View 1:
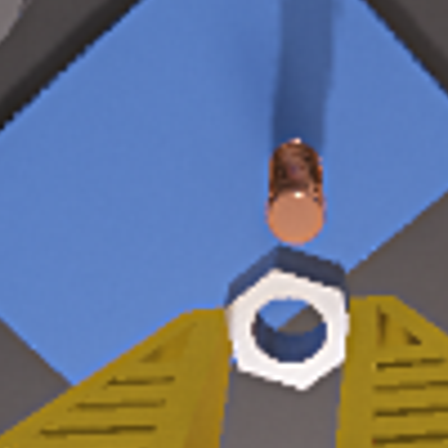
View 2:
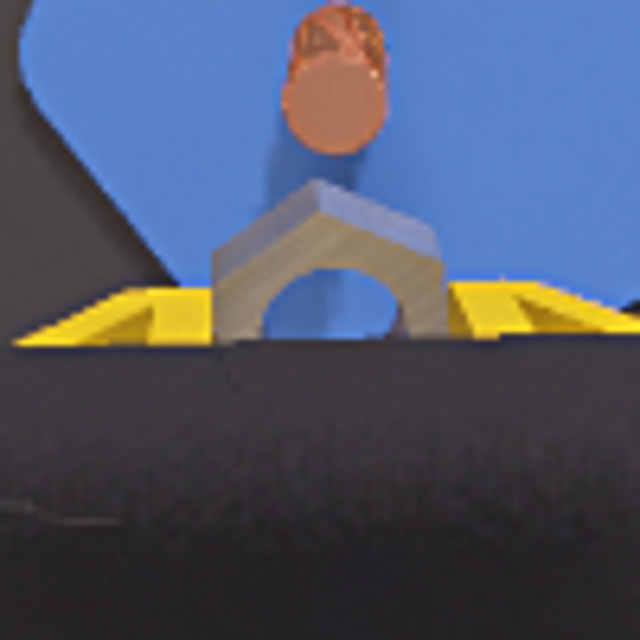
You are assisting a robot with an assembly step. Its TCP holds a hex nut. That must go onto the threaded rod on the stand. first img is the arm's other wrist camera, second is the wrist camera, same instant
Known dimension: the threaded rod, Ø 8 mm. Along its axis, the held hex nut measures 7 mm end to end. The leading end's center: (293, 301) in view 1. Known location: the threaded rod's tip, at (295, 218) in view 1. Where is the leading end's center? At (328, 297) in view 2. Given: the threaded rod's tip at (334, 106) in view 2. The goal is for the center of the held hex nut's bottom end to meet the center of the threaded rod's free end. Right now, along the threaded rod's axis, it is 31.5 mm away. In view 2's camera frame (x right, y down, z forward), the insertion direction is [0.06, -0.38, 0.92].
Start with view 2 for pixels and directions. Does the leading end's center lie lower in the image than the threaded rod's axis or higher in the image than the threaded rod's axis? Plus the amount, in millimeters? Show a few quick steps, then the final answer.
Leading end at (328, 297), threaded rod at (334, 106)
Gap along the axis ≈ 31.5 mm
Pushed straight on, it lands at (337, 152)
Its miss has a component of 46.1 px down in the image
Scale that way ≈ 13.04 px/mm
Offset = 46.1 / 13.04 = 3.5 mm
Answer: lower, 3.5 mm
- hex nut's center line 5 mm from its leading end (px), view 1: (290, 322)
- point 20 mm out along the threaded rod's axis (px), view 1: (297, 284)
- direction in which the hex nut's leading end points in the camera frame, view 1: [0.02, -0.35, 0.94]
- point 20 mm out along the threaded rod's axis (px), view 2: (329, 183)
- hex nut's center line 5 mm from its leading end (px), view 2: (332, 327)
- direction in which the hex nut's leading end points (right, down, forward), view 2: [-0.01, -0.38, 0.93]
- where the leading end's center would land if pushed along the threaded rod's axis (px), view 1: (291, 194)
